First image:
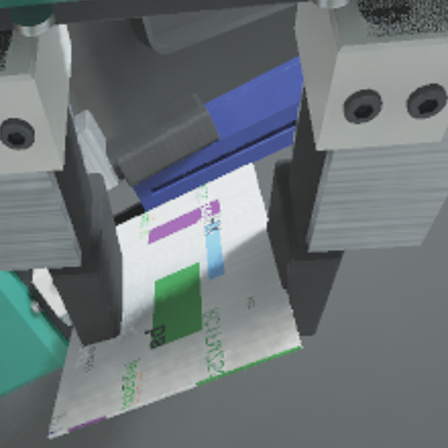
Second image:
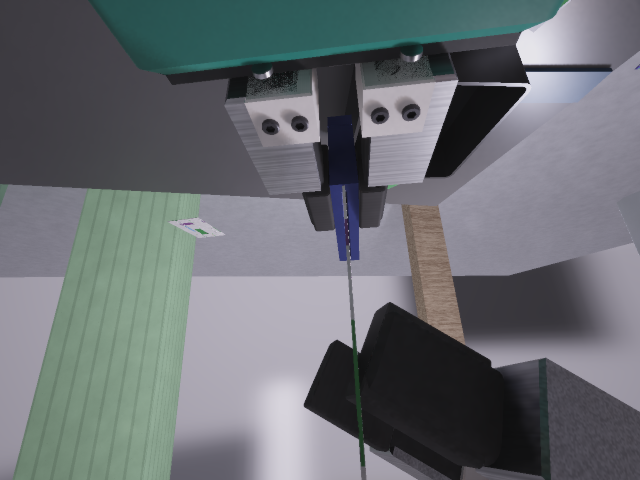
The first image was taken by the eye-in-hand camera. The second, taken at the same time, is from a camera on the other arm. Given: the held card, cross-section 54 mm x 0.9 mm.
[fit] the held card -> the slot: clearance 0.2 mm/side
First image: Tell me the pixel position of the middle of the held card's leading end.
(170, 202)

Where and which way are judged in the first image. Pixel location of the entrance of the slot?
(228, 155)

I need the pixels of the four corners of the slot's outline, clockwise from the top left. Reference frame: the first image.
(153, 189), (308, 115), (310, 119), (155, 192)

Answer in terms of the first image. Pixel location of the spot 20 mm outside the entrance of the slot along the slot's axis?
(233, 181)

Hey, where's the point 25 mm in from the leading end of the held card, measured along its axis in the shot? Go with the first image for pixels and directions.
(169, 241)

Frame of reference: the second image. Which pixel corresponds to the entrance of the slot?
(347, 229)

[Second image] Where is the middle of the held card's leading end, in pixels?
(347, 231)

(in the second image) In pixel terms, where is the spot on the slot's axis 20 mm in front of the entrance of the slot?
(349, 267)

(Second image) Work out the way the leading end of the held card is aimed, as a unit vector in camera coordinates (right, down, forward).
[-0.01, -0.84, 0.54]

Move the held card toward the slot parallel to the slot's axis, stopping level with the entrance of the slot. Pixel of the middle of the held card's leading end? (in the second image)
(345, 203)

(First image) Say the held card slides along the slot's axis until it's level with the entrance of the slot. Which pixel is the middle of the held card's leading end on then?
(170, 183)

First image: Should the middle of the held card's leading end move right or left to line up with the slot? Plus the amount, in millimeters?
19 mm right

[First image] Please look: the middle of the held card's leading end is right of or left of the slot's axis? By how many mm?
19 mm left

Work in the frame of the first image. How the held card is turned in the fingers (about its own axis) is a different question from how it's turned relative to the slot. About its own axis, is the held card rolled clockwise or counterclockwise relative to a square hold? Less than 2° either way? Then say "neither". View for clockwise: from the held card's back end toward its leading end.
counterclockwise

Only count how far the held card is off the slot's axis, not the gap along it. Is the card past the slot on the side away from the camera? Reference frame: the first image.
Yes

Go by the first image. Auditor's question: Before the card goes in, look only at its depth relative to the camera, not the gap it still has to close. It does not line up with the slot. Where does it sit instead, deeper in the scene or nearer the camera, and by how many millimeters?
Deeper in the scene, 7 mm

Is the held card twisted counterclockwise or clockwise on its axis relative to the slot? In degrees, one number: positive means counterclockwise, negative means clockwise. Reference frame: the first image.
0
